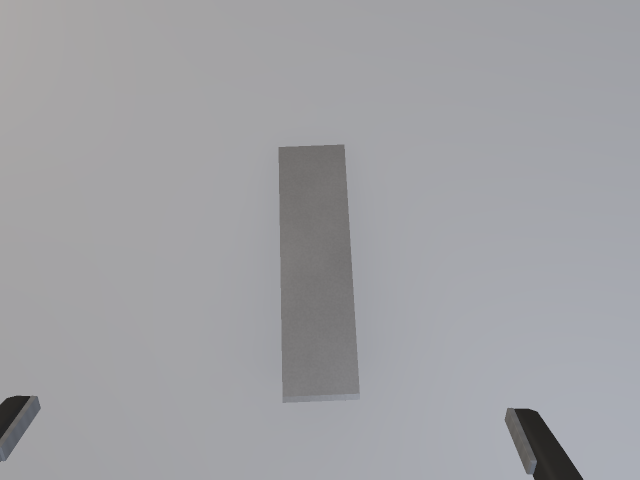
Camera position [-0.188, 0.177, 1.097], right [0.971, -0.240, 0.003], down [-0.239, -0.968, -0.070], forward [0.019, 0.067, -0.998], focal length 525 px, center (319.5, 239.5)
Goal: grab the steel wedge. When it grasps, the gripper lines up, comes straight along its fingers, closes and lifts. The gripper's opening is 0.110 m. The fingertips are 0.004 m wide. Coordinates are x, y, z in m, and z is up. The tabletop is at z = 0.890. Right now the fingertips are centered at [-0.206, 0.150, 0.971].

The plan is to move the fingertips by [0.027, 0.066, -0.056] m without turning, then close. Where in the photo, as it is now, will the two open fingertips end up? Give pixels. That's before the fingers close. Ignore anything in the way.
[161, 158] and [473, 166]

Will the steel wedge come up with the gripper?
No

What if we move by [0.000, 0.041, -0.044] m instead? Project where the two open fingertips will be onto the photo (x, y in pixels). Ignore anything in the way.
[86, 246] and [424, 254]
